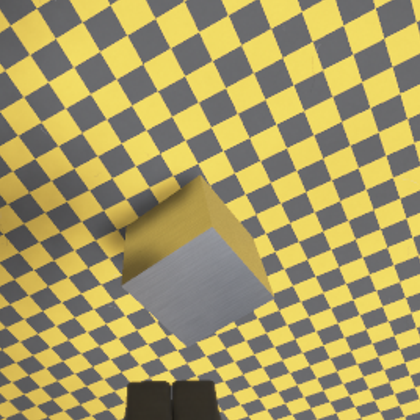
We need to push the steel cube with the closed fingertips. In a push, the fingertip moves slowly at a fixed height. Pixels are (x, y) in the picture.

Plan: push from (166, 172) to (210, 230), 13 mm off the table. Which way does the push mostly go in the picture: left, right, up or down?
down

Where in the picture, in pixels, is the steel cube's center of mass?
(194, 259)

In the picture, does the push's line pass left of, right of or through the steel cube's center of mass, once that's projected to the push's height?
Right of it

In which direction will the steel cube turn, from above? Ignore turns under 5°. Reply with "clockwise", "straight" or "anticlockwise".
clockwise
